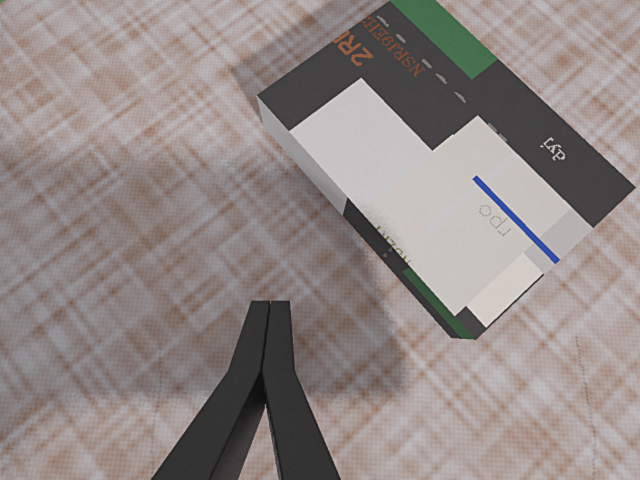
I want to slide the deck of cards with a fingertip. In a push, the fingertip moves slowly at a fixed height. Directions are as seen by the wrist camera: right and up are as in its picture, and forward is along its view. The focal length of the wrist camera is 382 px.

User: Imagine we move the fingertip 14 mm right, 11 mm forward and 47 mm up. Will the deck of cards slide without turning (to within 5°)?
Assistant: No.
